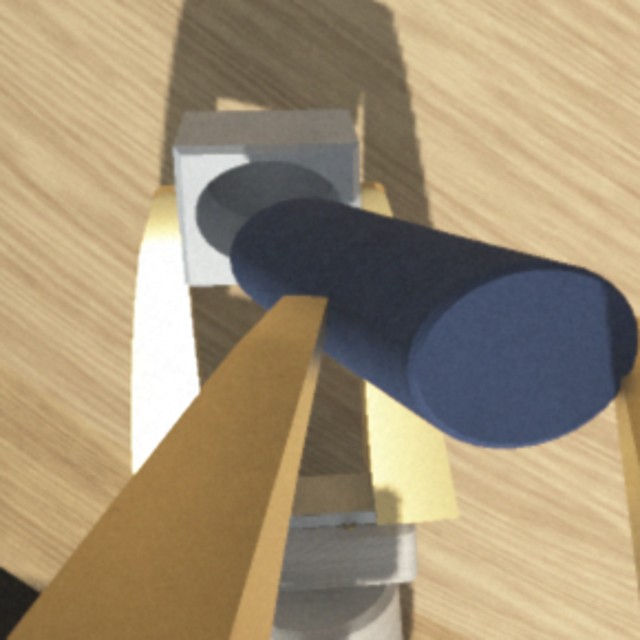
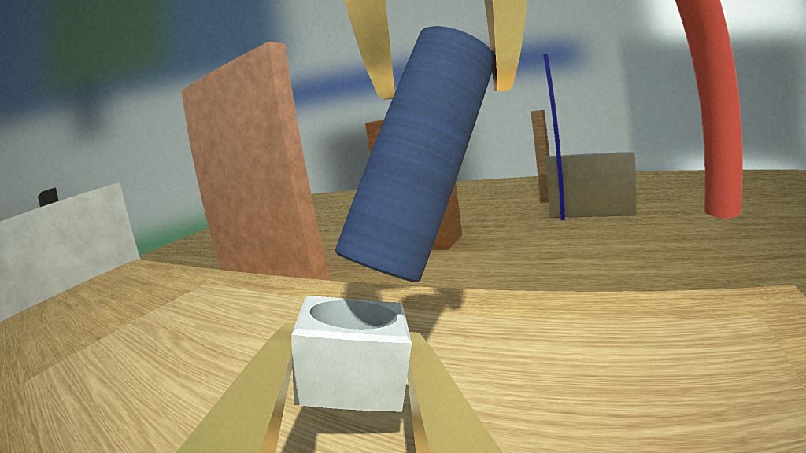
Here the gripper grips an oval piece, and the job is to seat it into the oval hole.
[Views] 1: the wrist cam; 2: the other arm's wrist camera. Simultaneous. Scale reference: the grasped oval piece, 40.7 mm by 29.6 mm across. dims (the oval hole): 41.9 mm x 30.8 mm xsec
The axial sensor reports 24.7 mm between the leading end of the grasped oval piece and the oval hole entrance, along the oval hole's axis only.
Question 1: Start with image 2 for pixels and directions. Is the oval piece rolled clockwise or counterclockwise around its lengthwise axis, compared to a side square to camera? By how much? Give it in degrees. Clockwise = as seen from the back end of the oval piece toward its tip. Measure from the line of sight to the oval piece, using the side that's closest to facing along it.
counterclockwise, 5°
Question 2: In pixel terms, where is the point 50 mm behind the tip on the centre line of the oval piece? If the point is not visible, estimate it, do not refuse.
(414, 163)
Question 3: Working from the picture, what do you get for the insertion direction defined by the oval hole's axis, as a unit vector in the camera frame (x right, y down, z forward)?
[-0.11, 0.97, 0.20]
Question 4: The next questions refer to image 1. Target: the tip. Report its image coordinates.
(306, 255)
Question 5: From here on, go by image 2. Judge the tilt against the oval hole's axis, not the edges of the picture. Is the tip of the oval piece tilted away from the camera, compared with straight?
No
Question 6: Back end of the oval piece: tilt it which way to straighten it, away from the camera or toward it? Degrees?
Toward the camera, 13°
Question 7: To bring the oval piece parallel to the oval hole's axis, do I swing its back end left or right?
left
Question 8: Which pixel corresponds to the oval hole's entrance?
(353, 313)
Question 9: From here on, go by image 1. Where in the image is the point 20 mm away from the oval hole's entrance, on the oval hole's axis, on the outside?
(270, 240)
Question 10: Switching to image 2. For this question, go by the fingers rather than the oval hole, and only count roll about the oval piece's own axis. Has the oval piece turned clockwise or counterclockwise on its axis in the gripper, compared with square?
counterclockwise
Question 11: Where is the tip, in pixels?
(376, 268)
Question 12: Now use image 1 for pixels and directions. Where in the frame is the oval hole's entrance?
(270, 214)
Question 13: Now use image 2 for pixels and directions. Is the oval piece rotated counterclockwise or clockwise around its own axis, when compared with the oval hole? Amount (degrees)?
clockwise, 2°
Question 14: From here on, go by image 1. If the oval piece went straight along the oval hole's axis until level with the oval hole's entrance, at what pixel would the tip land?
(302, 222)
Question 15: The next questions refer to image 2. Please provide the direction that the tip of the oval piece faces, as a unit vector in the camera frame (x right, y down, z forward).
[-0.34, 0.94, -0.05]
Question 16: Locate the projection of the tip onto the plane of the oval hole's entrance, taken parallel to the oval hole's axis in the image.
(372, 317)
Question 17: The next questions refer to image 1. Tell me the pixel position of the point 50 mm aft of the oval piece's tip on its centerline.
(375, 288)
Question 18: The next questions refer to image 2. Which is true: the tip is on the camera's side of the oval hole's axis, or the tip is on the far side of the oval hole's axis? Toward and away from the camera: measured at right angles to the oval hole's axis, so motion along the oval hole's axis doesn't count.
camera's side
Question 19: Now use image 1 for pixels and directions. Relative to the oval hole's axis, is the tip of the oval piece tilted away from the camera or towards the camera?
away
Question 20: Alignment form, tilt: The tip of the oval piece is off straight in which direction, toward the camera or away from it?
The tip is off straight by 12° away from the camera.
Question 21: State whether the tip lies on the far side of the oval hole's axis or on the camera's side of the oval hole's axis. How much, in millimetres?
far side, 3 mm
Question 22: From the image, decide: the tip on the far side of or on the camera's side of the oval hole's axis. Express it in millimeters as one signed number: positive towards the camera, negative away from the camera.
-3
